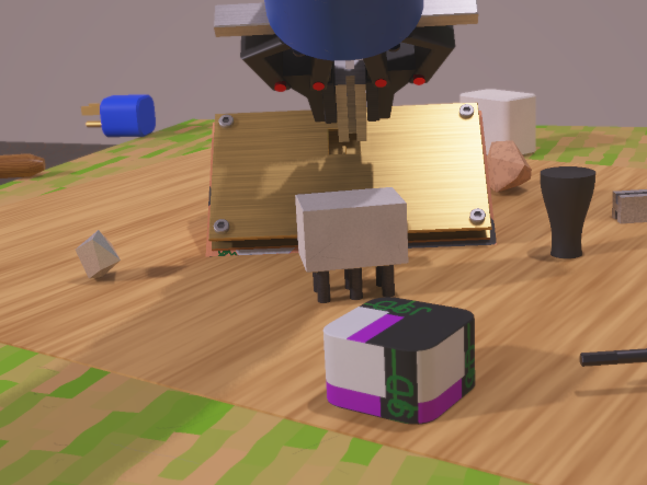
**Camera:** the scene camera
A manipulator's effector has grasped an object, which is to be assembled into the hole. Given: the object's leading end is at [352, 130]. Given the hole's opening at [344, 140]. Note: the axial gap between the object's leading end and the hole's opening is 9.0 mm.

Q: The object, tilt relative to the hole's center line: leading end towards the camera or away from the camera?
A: away
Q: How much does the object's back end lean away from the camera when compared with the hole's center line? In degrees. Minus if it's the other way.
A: -2
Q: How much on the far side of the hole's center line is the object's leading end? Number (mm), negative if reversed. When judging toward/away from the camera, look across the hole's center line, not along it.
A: -1.2
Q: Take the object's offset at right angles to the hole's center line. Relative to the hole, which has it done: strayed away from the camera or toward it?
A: toward
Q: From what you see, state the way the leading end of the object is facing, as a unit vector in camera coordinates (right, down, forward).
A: [0.03, 0.47, 0.88]
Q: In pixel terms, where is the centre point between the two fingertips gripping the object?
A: [351, 104]
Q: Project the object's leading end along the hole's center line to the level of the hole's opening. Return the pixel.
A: [353, 142]
